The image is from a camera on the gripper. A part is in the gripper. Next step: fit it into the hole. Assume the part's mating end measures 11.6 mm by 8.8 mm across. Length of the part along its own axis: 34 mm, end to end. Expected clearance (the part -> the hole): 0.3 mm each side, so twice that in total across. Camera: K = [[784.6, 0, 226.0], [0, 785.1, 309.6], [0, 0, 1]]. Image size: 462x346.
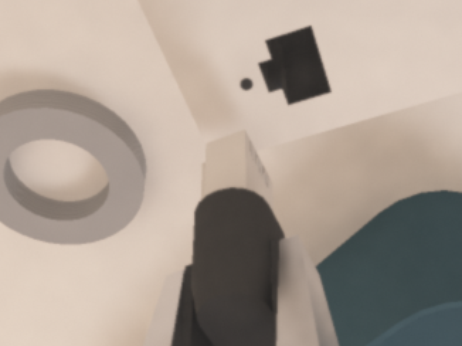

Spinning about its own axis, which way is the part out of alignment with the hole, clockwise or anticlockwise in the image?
It's out anticlockwise.
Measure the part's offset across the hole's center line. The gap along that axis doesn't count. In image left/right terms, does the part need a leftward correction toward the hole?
No
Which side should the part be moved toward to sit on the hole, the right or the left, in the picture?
right
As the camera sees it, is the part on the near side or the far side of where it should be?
the far side
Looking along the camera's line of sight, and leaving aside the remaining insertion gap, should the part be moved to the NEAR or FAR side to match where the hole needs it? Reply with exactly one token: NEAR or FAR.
NEAR
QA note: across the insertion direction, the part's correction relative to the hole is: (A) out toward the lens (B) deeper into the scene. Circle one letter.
A
